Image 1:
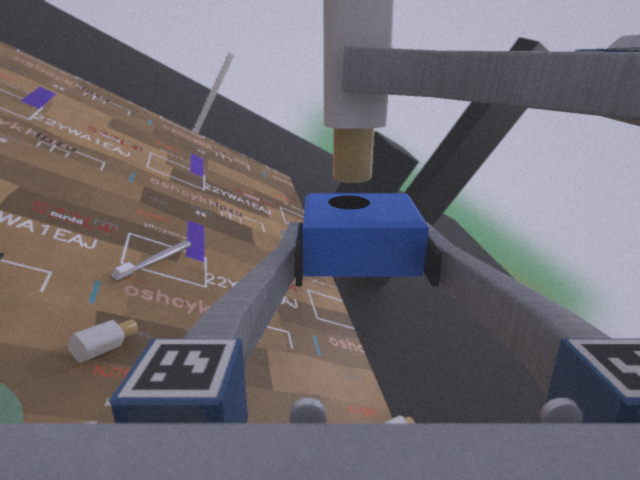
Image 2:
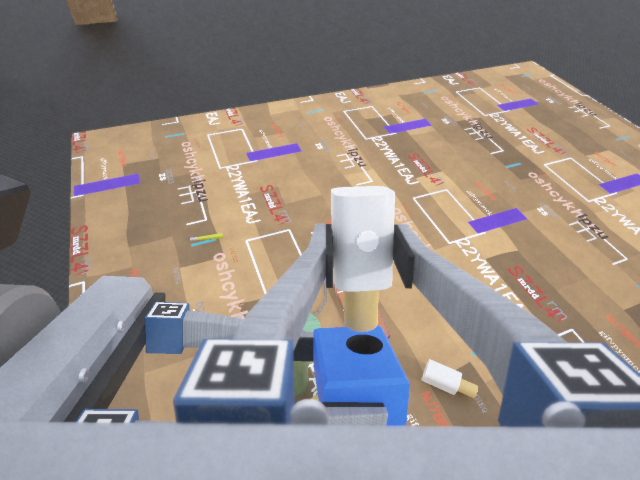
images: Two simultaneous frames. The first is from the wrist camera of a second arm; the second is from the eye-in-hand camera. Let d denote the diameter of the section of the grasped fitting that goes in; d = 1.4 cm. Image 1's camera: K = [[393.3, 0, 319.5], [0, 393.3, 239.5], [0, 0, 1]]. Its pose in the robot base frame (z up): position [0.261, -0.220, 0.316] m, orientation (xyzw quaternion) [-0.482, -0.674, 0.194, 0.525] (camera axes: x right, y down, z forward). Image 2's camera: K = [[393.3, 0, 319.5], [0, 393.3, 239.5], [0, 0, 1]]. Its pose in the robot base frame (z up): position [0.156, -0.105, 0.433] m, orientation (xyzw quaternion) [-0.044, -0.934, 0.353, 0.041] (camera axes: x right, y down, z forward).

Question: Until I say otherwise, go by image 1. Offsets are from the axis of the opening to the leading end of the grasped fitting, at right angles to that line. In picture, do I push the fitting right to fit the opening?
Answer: No
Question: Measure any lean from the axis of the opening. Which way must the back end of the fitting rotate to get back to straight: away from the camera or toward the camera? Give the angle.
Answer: Away from the camera, 1.7°
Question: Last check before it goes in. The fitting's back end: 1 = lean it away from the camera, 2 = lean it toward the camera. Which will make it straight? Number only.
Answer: 1
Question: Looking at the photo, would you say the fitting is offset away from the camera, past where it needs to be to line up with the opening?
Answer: No
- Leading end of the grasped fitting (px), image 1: (352, 177)
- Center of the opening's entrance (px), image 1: (349, 202)
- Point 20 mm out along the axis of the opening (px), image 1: (350, 149)
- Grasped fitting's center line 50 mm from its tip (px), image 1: (356, 20)
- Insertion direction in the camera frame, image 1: [0.00, 0.91, 0.42]
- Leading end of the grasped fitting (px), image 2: (361, 323)
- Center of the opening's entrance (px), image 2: (364, 344)
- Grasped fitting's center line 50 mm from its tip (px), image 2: (361, 207)
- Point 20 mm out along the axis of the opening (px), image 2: (366, 301)
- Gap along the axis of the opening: 10 mm
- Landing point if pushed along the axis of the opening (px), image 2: (360, 345)
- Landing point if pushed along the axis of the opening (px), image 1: (351, 203)
